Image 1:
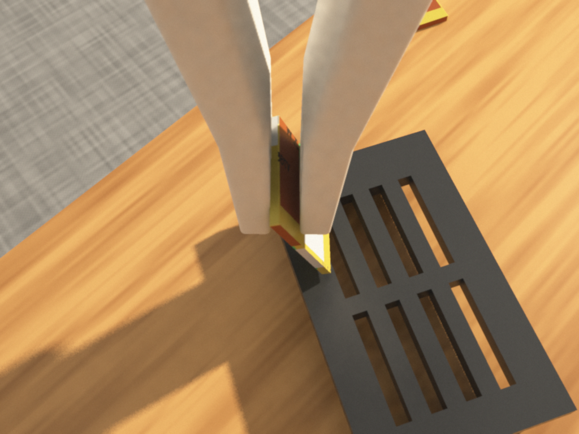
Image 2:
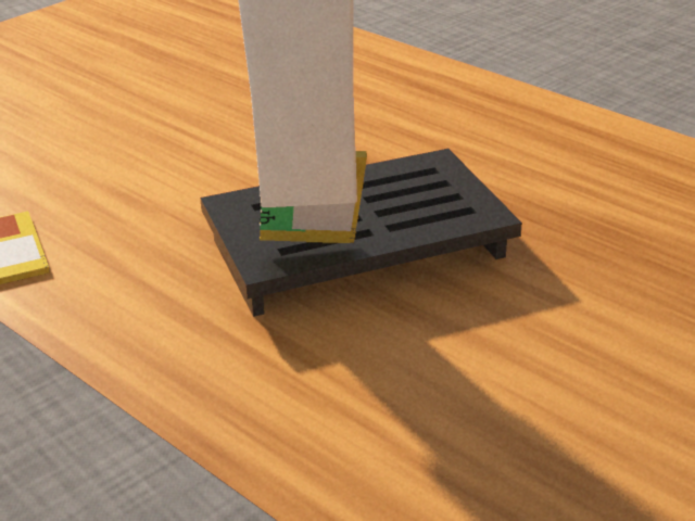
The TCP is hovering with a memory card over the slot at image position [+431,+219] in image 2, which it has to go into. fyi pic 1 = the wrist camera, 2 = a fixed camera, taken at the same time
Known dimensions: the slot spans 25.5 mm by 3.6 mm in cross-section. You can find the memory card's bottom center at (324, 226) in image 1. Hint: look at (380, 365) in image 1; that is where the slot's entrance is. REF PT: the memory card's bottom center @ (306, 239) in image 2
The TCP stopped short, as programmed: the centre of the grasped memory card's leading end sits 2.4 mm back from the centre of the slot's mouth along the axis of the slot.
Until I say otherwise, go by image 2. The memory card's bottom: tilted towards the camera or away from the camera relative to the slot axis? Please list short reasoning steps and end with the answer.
If it were straight, the memory card would be seen about 57° from end-on
It's seen about 39° from end-on
Its top leans 57 - 39 = 18° towards the camera, so its bottom points away from the camera
=> away

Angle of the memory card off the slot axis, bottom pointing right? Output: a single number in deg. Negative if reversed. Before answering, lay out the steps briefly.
Bottom at (306, 239)
10 mm back along its center line: (309, 213)
If it were straight, that would be at (305, 205)
The difference has a component of 4.4 px right
At about 4.01 px/mm, that's 4.4 / 4.01 = 1.1 mm
Its top leans asin(1.1 / 10) = 6° that way, so its bottom points left
=> -6

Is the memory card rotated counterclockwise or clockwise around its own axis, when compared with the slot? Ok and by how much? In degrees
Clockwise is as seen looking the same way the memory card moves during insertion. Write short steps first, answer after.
Across its bottom, its midline runs from (259, 237) to (353, 240)
Matched to the slot, that would run from (261, 249) to (350, 229)
So it's rolled about 18° clockwise
=> 18 deg clockwise

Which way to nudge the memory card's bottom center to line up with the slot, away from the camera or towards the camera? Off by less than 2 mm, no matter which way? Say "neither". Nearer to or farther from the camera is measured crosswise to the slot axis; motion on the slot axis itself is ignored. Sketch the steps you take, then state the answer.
Image 2: bottom at (306, 239), slot at (431, 219)
Image 1: bottom at (324, 226), slot at (380, 365)
Let g be the gap along the axis, d the offset away from image 2's camera, and s the offset to the right in image 2
s ≈ -32.4 mm
In image 2 it looks -6.1 mm out along the axis: 0.85 g + 0.53 d + 0.04 s = -6.1
In image 1 it looks -21.5 mm across the axis (right is positive): 0.96 d + 0.26 s = -21.5
Solving: g = 2.8 mm, d = -13.6 mm
=> away

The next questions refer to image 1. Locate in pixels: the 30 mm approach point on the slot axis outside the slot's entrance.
(393, 319)

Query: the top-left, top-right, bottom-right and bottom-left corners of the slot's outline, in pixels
(351, 315), (366, 310), (412, 420), (396, 426)

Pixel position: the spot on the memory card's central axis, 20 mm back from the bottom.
(295, 192)

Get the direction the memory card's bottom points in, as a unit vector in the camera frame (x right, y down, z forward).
[0.36, 0.37, 0.86]

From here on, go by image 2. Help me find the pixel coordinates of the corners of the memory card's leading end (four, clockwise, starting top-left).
(259, 234), (353, 237), (353, 243), (259, 240)

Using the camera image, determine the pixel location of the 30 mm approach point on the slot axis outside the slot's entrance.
(434, 117)

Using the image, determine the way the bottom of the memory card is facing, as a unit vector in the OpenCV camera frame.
[-0.09, 0.61, 0.79]

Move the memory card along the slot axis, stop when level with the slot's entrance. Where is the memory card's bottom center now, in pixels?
(307, 247)

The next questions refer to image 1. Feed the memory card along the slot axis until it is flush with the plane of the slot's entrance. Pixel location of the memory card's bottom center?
(324, 230)
